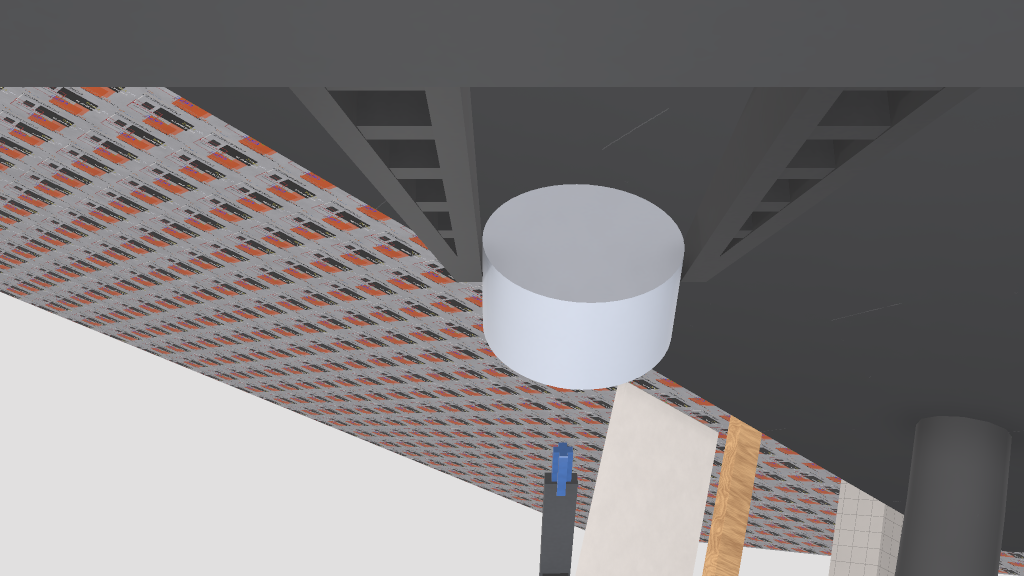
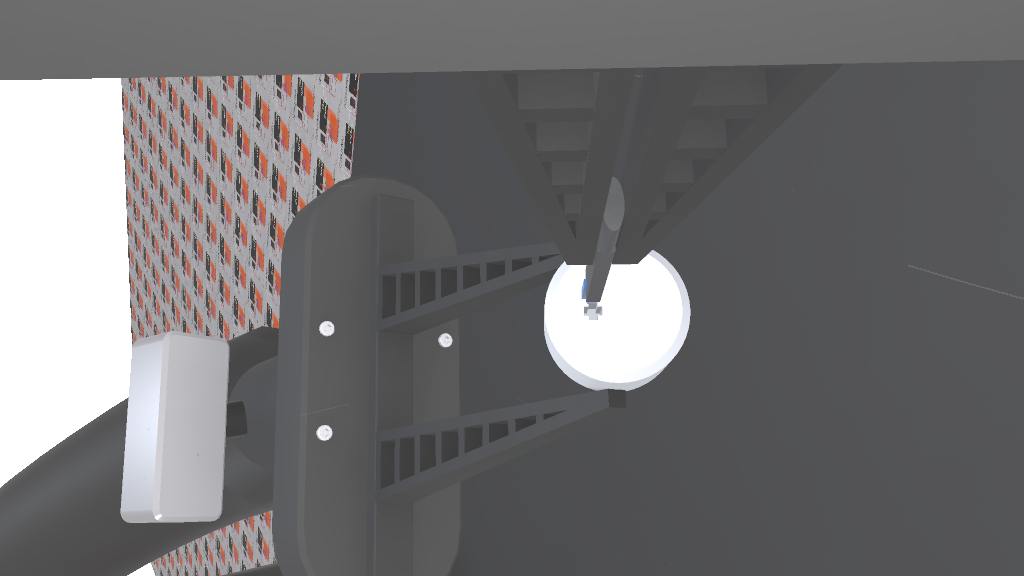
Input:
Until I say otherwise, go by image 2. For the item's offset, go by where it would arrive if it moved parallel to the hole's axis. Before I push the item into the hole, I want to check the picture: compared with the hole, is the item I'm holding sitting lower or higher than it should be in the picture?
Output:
lower
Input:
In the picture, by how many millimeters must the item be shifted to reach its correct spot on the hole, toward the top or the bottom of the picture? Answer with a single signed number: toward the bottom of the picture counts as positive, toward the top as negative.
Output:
-1 mm
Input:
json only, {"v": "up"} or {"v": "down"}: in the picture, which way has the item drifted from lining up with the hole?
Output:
{"v": "down"}
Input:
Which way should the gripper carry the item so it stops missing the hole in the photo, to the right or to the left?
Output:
It should carry it to the right.
